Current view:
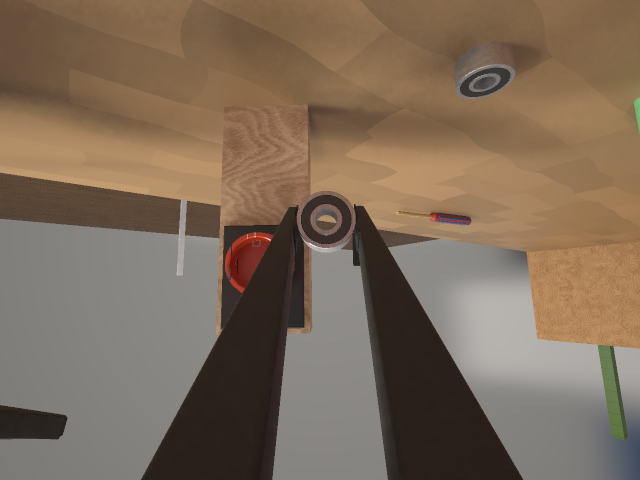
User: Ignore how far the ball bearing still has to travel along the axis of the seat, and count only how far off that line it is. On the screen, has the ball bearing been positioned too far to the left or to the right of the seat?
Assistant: It has been positioned too far to the right.
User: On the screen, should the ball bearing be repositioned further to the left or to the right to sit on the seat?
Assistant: It should be repositioned further to the left.
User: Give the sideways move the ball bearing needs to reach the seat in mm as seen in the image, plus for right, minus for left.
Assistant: -35 mm
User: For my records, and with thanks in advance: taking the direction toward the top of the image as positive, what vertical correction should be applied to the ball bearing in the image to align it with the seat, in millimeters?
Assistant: -17 mm
